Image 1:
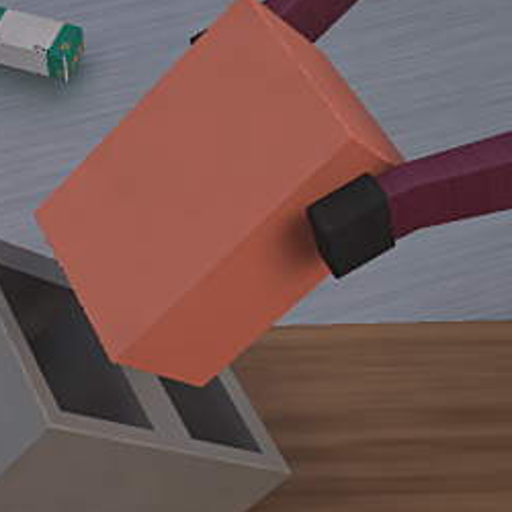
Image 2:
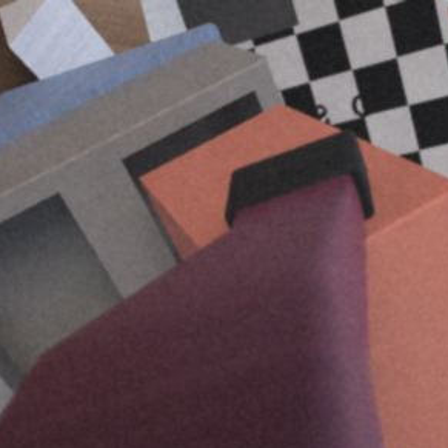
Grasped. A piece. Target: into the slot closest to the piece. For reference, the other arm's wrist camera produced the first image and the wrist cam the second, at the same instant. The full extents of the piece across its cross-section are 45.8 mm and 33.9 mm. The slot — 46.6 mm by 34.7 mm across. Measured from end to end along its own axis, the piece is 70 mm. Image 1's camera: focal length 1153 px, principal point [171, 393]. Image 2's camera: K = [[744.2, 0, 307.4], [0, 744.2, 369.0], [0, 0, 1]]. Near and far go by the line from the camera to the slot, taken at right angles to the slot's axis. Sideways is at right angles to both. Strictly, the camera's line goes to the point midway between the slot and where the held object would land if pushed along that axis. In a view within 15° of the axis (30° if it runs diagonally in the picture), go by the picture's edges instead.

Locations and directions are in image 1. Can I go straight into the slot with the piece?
Yes. It's lined up and straight, so guide it straight in.
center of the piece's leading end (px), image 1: [117, 302]
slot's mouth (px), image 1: [71, 346]
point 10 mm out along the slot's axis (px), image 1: [98, 319]
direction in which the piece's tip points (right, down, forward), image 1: [-0.69, 0.61, 0.39]
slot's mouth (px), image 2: [229, 212]
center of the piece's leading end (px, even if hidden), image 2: [252, 232]
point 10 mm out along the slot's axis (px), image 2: [243, 224]
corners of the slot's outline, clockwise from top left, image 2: [120, 159], [254, 89], [321, 256], [207, 320]
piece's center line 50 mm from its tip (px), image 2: [347, 318]
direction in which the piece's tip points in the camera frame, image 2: [-0.39, -0.45, 0.80]
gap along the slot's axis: 0.0166 m
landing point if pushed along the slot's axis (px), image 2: [229, 211]
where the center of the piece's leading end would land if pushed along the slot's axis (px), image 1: [71, 346]
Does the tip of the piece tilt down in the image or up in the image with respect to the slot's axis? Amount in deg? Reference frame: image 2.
0°
